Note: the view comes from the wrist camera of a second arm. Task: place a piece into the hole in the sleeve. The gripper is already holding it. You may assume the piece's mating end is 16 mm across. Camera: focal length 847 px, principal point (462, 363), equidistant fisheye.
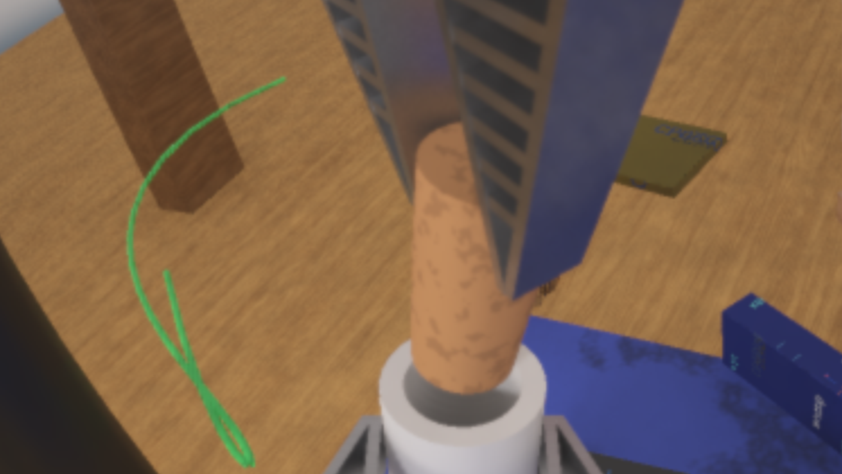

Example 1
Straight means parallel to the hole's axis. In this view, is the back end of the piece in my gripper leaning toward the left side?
No
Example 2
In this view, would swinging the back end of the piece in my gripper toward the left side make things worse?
No
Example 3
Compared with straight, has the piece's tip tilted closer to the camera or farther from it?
Farther from the camera.
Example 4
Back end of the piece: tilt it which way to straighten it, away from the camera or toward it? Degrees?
Away from the camera, 3°
